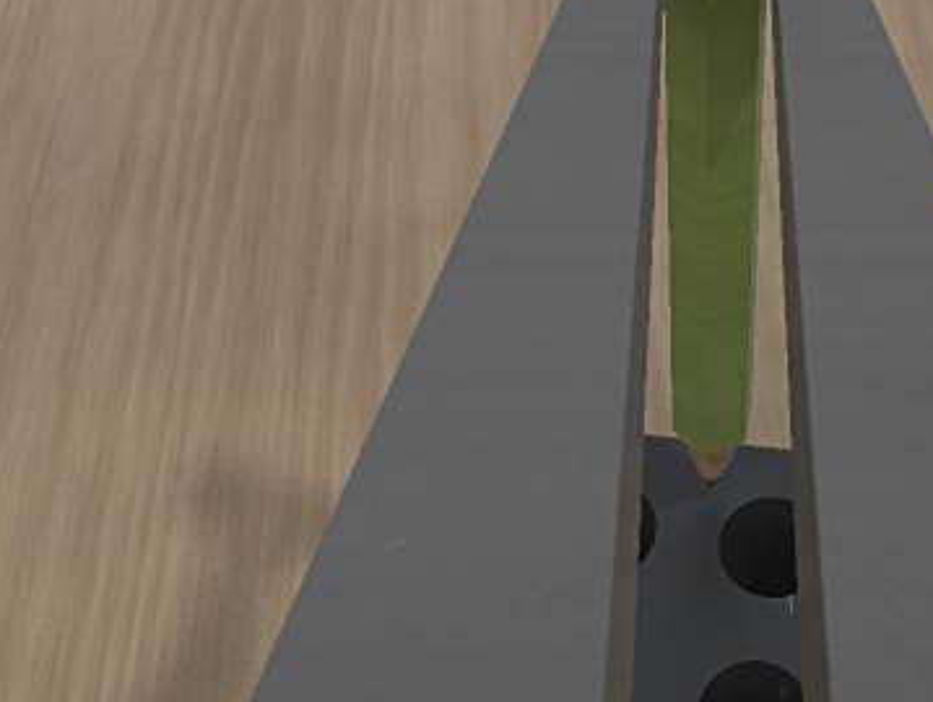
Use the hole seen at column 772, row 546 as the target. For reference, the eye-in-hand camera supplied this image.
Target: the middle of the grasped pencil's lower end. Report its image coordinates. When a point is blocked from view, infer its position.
(711, 484)
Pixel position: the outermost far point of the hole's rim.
(772, 497)
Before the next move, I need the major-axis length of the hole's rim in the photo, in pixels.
108
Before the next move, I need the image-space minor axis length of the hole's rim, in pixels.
100
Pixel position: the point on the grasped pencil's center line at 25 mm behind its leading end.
(712, 363)
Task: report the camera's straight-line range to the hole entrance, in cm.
21.7 cm
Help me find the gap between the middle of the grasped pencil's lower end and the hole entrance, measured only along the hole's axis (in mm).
2
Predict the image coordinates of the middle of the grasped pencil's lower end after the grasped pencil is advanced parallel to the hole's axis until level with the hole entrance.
(711, 494)
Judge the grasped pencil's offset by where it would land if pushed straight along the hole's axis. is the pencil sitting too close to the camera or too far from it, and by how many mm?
too far from the camera, 6 mm
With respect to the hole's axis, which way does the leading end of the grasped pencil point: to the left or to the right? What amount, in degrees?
0 degrees
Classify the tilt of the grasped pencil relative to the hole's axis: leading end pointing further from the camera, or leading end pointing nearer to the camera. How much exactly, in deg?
1 degree further
